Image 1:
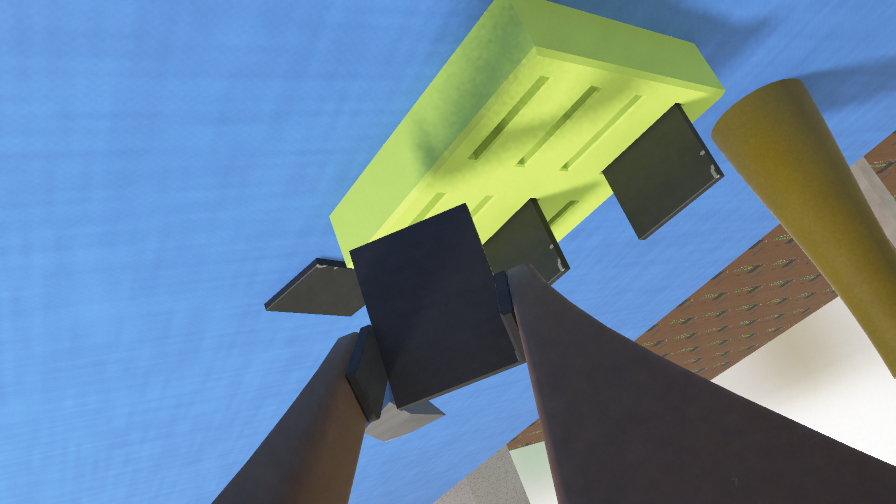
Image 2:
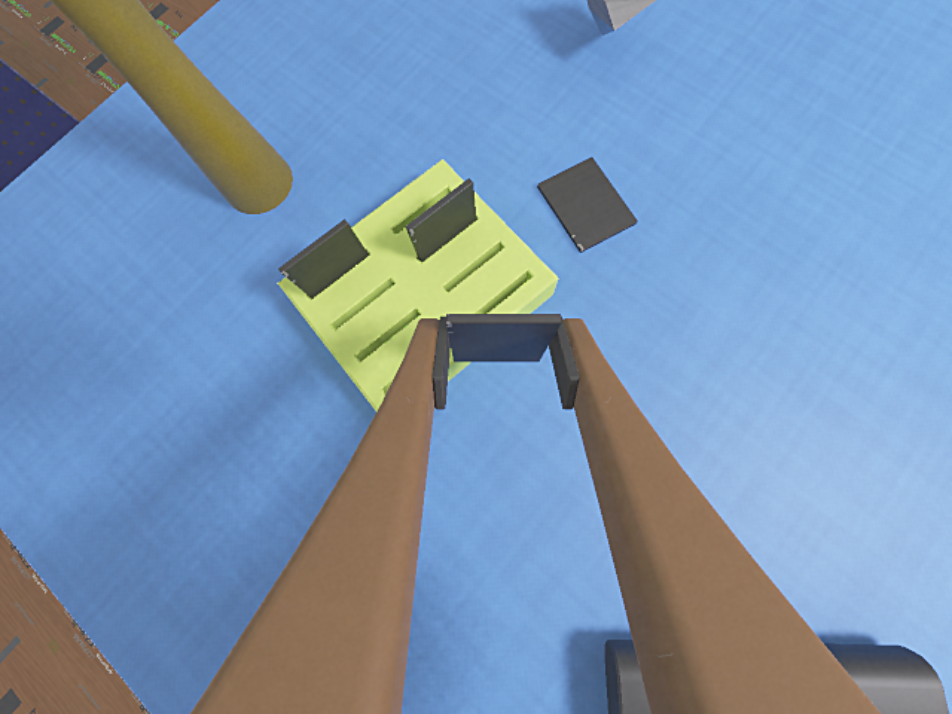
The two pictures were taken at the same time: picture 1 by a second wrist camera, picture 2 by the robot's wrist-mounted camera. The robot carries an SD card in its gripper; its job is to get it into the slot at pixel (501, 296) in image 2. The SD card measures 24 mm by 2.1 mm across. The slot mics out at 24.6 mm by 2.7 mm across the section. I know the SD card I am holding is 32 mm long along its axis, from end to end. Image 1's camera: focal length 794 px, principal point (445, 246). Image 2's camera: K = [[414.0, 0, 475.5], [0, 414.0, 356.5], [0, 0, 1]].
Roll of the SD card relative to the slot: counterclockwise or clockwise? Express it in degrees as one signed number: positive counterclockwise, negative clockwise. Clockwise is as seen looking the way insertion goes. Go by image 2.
-40
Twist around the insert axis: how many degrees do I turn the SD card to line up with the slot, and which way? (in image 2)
40°, counterclockwise
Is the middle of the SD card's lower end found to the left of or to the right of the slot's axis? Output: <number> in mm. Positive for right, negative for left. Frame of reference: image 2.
-1.4
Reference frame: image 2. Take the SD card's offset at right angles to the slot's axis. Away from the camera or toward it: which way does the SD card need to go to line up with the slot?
away
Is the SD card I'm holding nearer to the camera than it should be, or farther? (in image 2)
It's nearer than it should be.
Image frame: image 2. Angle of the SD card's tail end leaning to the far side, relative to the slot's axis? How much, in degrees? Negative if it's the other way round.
2
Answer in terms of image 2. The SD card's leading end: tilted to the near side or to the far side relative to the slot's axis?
Near side
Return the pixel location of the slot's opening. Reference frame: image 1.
(413, 226)
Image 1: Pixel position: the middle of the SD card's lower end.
(408, 228)
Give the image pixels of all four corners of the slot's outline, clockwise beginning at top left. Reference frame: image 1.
(437, 193), (447, 194), (391, 256), (381, 256)
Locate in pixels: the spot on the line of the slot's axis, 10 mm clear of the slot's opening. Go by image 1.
(428, 264)
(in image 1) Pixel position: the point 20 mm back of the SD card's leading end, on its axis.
(440, 323)
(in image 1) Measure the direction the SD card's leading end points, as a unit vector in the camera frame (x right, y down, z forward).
[-0.31, -0.87, 0.38]
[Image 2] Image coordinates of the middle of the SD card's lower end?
(496, 358)
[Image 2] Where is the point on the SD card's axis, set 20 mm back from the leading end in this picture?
(500, 336)
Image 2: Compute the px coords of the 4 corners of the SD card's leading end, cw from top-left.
(453, 354), (538, 354), (539, 362), (453, 362)
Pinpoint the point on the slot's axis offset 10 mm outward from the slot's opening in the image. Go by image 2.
(501, 283)
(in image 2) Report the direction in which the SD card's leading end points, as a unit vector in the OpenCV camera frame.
[0.00, 0.27, 0.96]
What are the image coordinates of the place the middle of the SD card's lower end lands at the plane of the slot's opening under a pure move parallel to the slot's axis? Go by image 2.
(496, 367)
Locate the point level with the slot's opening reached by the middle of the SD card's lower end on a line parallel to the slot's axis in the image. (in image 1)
(387, 177)
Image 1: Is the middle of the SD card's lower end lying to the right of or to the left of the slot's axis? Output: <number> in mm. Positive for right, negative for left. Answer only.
-1.1
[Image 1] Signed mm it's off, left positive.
1.1 mm
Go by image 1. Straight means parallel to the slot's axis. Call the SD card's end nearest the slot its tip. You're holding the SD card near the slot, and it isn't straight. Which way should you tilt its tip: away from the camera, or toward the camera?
away
